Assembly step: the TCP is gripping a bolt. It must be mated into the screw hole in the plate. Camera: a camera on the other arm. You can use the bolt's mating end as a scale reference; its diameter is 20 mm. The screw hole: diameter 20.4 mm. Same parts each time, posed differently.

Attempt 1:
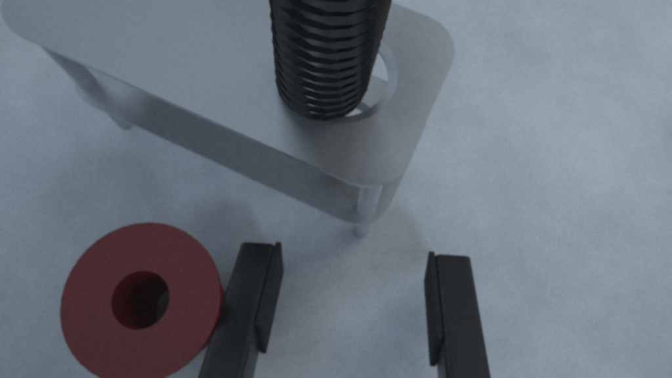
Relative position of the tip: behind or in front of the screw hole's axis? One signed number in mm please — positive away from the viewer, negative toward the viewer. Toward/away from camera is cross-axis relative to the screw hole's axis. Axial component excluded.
-2.7
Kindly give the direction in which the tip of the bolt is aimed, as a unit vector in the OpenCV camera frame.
[-0.07, 0.28, 0.96]

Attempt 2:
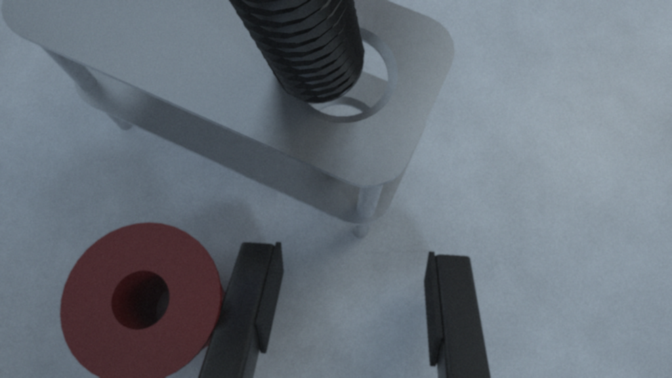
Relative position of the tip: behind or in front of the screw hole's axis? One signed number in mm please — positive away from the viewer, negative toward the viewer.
1.2
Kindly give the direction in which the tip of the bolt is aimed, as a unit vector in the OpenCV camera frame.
[0.16, 0.24, 0.96]

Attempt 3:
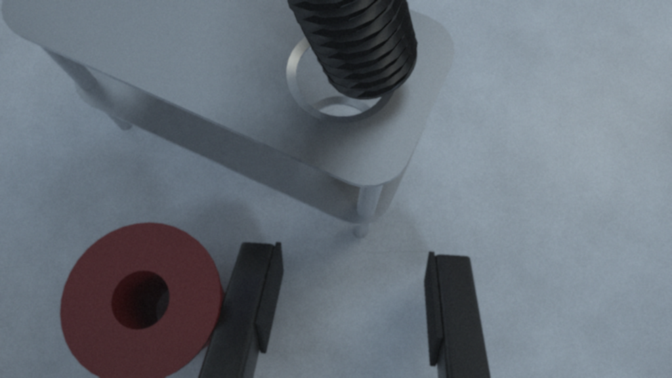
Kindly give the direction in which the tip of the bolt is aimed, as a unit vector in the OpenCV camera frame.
[0.29, 0.37, 0.88]

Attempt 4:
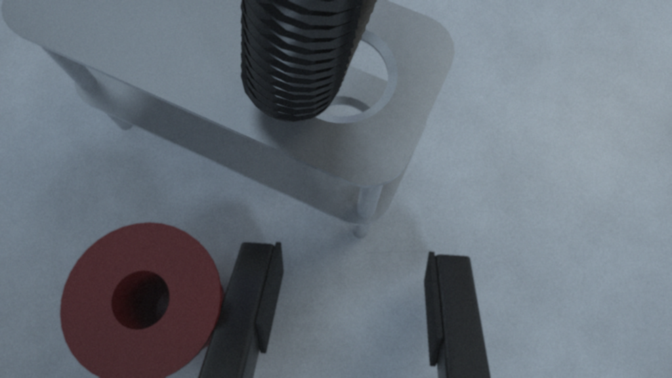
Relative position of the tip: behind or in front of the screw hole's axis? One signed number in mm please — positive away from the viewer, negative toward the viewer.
-4.9
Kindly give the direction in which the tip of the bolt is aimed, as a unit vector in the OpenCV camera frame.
[-0.18, 0.25, 0.95]

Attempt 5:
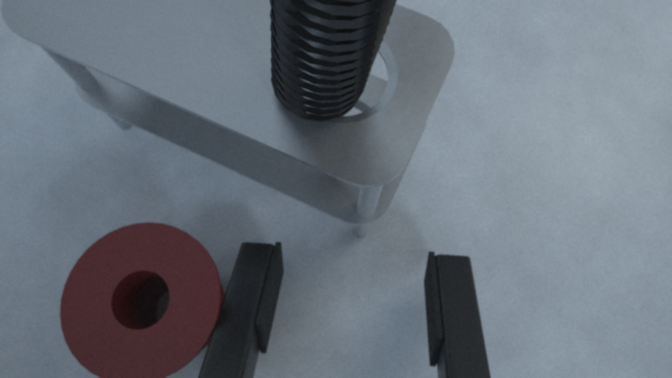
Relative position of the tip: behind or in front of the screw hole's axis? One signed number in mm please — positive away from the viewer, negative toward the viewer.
-3.0
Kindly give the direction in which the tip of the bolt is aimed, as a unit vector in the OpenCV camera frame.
[-0.11, 0.26, 0.96]

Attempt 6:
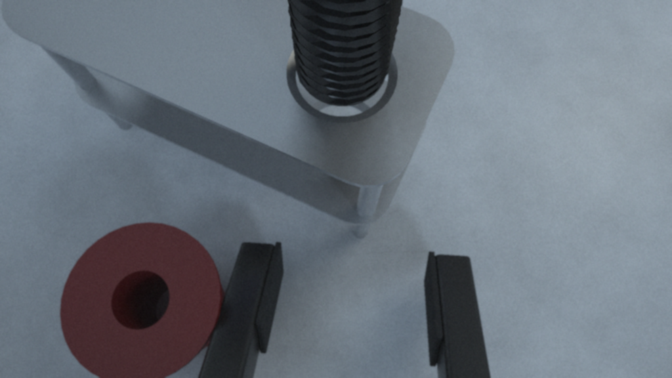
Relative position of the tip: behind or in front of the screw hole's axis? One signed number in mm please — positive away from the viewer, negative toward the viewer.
0.0
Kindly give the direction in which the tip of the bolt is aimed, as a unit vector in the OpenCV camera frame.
[-0.01, 0.30, 0.95]

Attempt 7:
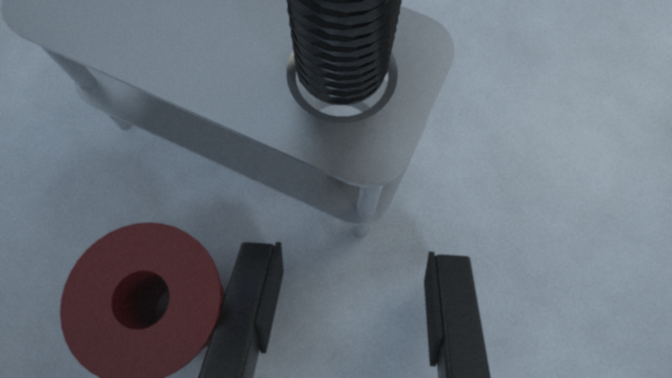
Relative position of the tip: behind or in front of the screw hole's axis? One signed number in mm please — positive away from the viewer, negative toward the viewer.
0.1
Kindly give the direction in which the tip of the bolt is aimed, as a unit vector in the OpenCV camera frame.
[0.00, 0.29, 0.96]
